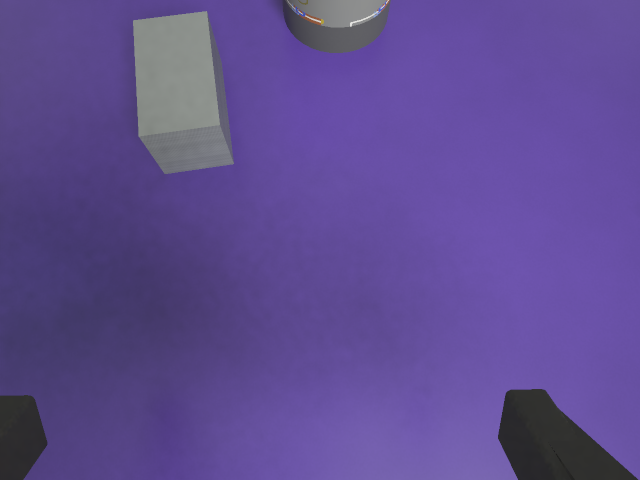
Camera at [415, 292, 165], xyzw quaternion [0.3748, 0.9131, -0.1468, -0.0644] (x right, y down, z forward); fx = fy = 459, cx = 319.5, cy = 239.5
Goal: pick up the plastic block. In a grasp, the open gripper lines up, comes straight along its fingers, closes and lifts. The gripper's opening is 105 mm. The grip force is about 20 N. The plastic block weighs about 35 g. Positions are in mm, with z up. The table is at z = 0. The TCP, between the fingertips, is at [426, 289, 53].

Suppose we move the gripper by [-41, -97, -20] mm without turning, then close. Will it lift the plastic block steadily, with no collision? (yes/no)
no
